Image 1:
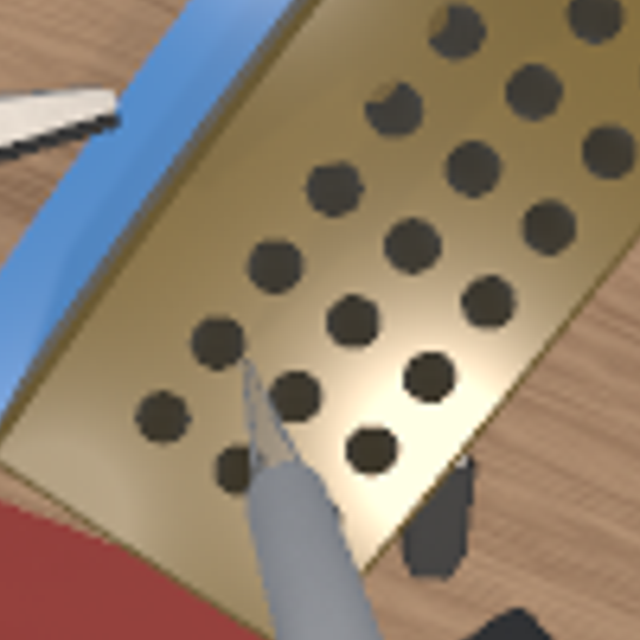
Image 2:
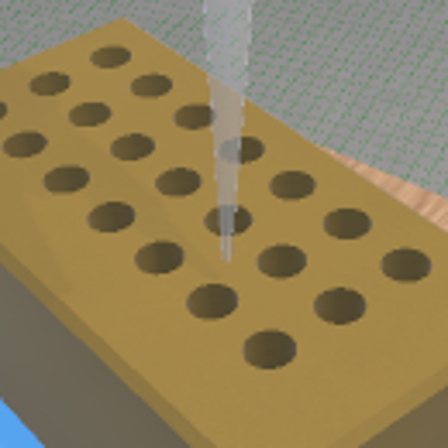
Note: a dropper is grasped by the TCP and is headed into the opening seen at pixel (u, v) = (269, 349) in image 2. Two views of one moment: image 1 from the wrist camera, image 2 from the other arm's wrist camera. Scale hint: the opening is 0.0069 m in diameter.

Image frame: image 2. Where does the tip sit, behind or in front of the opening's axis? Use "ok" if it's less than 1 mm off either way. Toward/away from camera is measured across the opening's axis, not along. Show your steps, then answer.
Image 2: tip at (226, 259), opening at (269, 349)
Image 1: tip at (246, 363), opening at (162, 417)
Let g be the gap along the axis, d the offset away from image 2's camera, and s the offset to the right in image 2
s ≈ -4.5 mm
In image 2 it looks 12.0 mm out along the axis: 0.7 g + 0.72 d + 0.01 s = 12.0
In image 1 it looks 8.3 mm across the axis (right is positive): 0.85 d + 0.53 s = 8.3
Solving: g = 4.3 mm, d = 12.6 mm
Answer: Behind

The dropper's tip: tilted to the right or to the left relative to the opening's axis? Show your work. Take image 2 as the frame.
Tip at (226, 259)
30 mm back along its center line: (227, 50)
If it were straight, that would be at (207, 62)
The difference has a component of 20.9 px to the right
At about 8.8 px/mm, that's 20.9 / 8.8 = 2.4 mm
Its tail end leans asin(2.4 / 30) = 5° that way, so its tip points to the left
Answer: Left

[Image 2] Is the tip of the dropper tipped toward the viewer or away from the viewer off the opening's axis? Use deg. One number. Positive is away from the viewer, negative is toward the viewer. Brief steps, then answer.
If it were straight, the dropper would be seen about 49° from end-on
It's seen about 54° from end-on
Its tail end leans 54 - 49 = 5° away from the viewer, so its tip points toward the viewer
Answer: -5

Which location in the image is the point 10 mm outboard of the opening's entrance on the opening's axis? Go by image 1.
(157, 444)

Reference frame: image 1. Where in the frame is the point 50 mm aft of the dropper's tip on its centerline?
(300, 545)

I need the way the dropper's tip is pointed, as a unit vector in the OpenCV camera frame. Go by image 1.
[-0.18, -0.41, 0.89]

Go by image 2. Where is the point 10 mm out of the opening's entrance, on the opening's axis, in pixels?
(265, 291)

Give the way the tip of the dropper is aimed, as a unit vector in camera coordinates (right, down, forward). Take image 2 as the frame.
[-0.04, 0.80, 0.60]

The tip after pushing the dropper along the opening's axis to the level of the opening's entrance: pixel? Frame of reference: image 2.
(229, 285)

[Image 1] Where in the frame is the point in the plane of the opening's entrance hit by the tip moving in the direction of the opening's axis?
(246, 353)
